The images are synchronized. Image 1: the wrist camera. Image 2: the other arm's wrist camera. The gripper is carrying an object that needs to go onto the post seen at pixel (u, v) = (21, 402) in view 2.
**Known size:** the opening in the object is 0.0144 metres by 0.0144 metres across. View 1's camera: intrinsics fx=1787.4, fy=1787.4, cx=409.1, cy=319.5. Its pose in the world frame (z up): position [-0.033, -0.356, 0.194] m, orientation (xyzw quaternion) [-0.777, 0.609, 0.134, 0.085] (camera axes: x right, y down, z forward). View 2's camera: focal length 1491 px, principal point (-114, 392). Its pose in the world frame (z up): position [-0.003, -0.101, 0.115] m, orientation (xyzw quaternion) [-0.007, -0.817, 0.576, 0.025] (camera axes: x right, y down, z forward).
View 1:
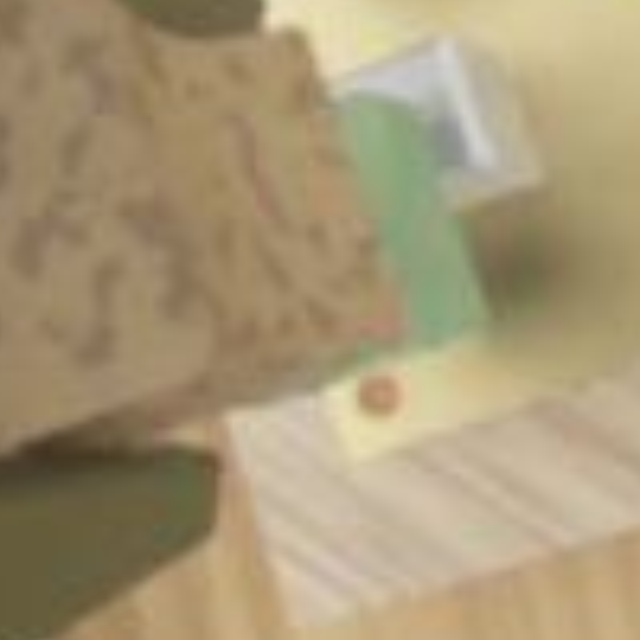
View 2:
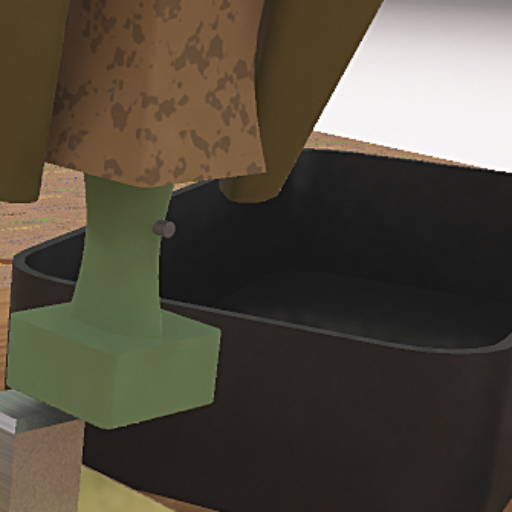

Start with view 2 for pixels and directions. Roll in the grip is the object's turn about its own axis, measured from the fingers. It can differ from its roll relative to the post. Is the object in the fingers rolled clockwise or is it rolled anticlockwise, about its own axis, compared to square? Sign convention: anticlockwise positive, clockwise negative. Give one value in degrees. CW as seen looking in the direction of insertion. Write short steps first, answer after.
Across its leading end, its midline runs from (57, 372) to (163, 417)
Square in the fingers, that would run from (86, 369) to (132, 420)
So it's rolled about 26° anticlockwise
Final answer: 26
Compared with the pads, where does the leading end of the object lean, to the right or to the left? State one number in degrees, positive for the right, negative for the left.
0
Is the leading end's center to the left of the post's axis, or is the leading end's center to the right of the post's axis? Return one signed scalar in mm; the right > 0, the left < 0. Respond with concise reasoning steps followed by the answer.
Leading end at (108, 393), post at (21, 402)
Gap along the axis ≈ 2.3 mm
Pushed straight on, it lands at (107, 408)
Its miss has a component of 86.2 px to the right
Scale that way ≈ 6.92 px/mm
Offset = 86.2 / 6.92 = 12.5 mm
Final answer: 12.5
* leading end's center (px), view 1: (342, 253)
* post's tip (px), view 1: (400, 124)
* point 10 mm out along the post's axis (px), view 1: (363, 116)
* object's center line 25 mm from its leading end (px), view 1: (228, 251)
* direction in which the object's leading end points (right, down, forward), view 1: [0.31, -0.03, 0.95]
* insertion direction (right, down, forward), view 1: [0.31, -0.03, 0.95]
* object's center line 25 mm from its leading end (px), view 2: (123, 224)
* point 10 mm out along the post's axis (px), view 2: (25, 337)
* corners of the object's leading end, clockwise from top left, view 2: (1, 384), (110, 361), (217, 403), (105, 431)
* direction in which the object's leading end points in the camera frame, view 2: [-0.03, 0.94, 0.34]
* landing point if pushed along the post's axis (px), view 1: (350, 253)
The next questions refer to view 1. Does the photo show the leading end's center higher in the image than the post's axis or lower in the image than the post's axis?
lower
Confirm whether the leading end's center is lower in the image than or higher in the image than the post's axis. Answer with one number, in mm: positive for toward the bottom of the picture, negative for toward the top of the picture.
12.0
